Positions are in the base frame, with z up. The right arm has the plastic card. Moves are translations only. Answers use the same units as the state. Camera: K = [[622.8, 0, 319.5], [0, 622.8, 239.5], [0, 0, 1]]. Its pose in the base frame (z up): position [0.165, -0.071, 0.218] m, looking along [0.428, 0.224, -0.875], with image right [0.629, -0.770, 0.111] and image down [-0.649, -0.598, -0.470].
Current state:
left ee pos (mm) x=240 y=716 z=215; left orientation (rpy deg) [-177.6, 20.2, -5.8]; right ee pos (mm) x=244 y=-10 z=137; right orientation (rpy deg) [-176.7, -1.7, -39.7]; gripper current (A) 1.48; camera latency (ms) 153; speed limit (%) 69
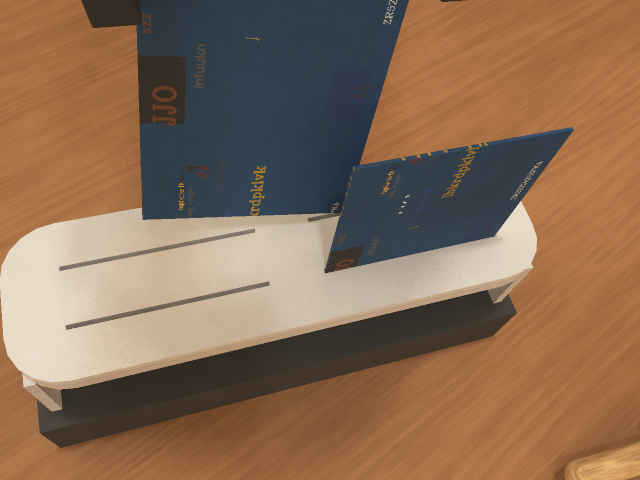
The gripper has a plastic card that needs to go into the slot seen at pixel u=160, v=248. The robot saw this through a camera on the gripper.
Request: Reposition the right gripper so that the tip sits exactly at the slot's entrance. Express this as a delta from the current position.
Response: x=-18 y=17 z=-16
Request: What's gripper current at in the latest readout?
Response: 1.48 A
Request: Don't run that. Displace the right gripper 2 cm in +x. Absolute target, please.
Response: x=264 y=-10 z=137
